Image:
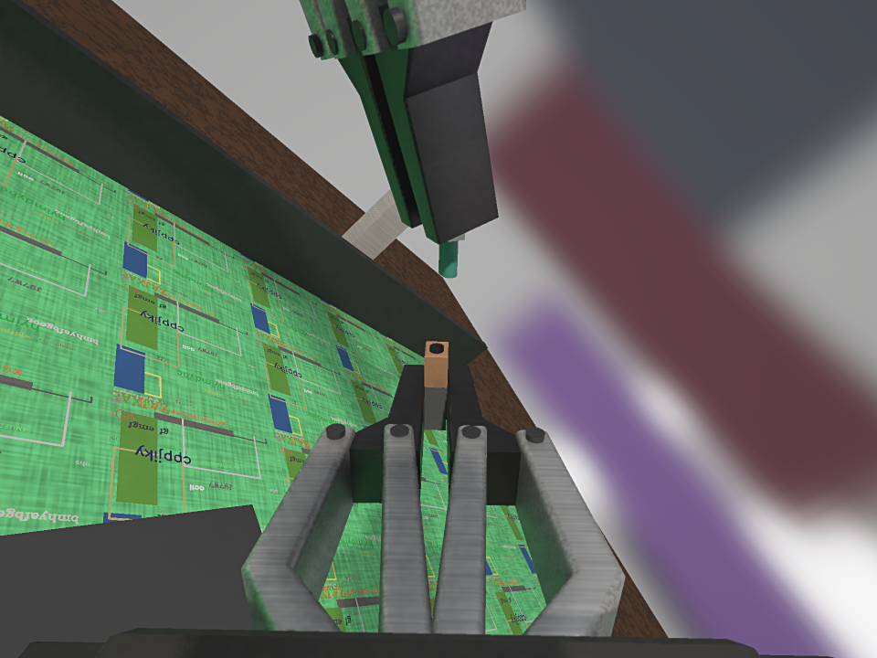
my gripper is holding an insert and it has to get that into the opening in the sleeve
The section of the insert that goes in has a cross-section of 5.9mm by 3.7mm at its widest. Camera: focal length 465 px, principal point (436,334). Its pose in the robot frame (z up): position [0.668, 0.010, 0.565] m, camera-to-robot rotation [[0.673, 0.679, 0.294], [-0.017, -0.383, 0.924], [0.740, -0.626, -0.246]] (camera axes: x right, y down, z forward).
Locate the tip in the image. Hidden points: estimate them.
(447,274)
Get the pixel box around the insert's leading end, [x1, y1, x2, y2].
[438, 271, 457, 278]
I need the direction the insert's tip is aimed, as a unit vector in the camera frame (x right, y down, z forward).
[-0.02, 0.90, 0.44]
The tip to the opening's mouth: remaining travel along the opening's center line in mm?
25.1 mm
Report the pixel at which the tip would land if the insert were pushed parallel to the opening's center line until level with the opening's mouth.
(445,359)
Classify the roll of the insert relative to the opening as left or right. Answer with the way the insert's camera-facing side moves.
Right
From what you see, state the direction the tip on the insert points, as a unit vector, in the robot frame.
[0.73, 0.06, -0.68]
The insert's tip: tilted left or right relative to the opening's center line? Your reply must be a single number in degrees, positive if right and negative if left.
0
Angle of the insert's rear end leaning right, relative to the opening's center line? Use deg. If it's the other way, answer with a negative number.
0
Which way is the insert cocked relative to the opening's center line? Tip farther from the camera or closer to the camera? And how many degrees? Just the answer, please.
Closer, 2 deg
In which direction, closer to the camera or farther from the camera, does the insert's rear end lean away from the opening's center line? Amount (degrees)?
Farther, 2 deg
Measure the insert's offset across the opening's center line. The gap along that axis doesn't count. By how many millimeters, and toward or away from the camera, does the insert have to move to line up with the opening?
6.1 mm away from the camera.
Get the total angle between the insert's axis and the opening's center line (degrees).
2 deg
